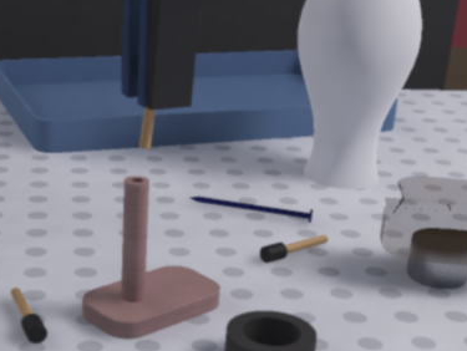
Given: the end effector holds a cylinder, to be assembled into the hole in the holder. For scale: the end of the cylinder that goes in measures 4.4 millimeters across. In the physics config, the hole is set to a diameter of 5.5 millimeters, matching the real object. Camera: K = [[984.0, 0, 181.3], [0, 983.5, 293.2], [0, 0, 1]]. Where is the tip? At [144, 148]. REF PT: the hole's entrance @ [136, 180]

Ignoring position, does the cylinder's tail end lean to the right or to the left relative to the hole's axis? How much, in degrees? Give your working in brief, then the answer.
Tip at [144, 148]
10 mm back along its center line: [148, 123]
If it were straight, that would be at [145, 123]
The difference has a component of 2.7 px to the right
At about 2.55 px/mm, that's 2.7 / 2.55 = 1.1 mm
Its tail end leans asin(1.1 / 10) = 6° that way, so its tip points to the left
Answer: right, 6°
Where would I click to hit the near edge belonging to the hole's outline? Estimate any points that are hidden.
[136, 182]
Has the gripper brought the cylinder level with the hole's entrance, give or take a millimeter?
no
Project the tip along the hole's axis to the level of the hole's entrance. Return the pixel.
[143, 179]
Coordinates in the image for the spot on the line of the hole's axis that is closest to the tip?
[137, 148]
